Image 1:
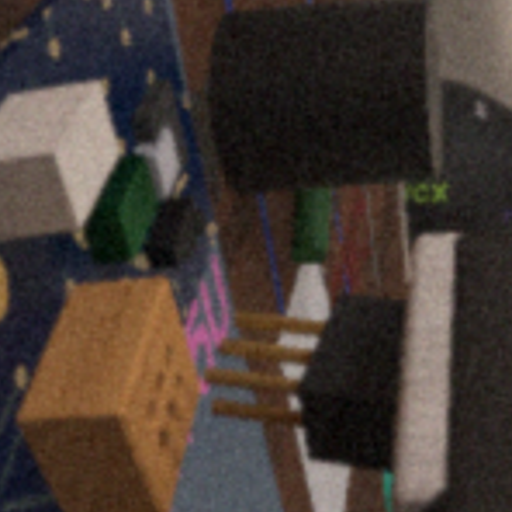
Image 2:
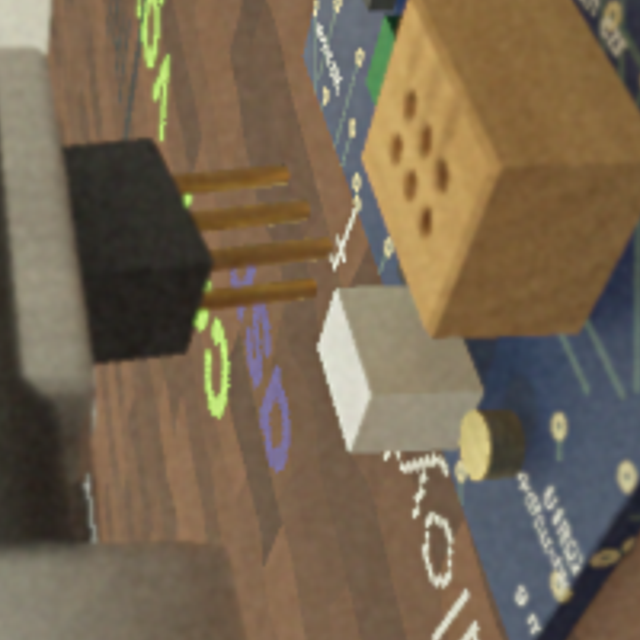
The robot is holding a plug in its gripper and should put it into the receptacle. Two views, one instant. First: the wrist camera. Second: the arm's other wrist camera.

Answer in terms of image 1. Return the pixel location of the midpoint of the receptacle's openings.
[166, 398]
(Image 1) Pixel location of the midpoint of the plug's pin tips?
[225, 362]
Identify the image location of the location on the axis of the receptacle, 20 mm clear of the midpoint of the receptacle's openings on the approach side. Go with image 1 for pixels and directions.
[389, 387]
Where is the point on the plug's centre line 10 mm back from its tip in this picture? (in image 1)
[339, 377]
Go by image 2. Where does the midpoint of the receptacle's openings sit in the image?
[417, 162]
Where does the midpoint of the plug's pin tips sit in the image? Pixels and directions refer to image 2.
[297, 230]
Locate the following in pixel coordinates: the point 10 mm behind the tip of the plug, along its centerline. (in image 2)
[150, 246]
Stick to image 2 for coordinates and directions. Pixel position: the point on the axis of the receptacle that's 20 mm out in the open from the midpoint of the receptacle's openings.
[95, 171]
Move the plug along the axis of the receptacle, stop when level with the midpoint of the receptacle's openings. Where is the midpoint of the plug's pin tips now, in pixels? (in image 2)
[401, 227]
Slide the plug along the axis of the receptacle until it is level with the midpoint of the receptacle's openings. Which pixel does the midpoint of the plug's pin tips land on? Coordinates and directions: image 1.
[150, 366]
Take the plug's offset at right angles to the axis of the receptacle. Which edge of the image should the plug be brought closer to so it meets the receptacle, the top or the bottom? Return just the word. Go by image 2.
top
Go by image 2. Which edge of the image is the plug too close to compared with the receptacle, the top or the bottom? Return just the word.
bottom
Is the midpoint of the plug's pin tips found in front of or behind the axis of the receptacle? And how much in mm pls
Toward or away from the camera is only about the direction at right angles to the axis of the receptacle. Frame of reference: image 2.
2 mm behind
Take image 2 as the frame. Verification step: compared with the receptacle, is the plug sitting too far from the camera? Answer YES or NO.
YES
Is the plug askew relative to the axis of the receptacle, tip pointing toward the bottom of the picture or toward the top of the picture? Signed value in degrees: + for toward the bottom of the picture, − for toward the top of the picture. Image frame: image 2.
-4
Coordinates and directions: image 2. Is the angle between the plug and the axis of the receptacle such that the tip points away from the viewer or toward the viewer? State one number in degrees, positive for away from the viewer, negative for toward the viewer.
10
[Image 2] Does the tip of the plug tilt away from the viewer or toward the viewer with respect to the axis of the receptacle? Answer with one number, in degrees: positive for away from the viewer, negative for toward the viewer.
10
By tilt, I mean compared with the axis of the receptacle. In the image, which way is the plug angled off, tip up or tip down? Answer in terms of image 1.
Tip up
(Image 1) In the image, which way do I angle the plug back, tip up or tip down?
Tip down
